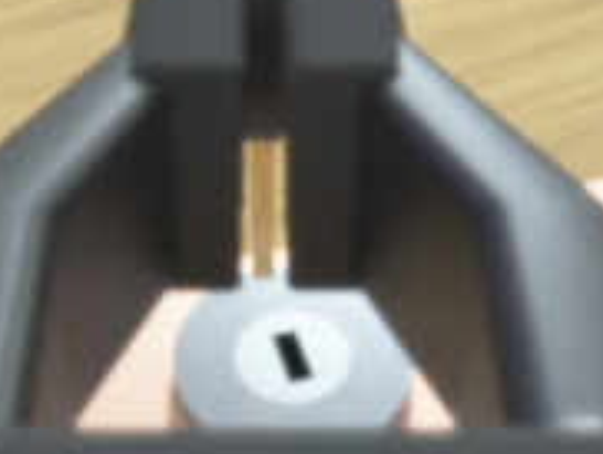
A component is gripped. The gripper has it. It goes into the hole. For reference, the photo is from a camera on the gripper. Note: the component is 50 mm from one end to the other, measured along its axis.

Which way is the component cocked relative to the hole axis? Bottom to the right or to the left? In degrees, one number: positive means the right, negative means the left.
0.0

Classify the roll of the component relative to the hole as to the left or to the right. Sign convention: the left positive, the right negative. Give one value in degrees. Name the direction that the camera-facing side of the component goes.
16.3

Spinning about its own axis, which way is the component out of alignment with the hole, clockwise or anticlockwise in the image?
It's out clockwise.

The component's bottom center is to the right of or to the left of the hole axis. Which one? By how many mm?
left, 3.4 mm

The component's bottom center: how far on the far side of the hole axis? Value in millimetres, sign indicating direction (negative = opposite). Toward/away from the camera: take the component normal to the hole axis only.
3.6

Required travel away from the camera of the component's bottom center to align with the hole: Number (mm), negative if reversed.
-3.6
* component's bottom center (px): [262, 273]
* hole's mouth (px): [292, 356]
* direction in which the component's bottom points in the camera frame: [0.00, 0.78, 0.63]
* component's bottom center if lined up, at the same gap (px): [293, 299]
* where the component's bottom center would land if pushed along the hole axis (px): [262, 330]
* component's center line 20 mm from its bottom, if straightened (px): [263, 139]
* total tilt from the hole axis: 0.0 degrees
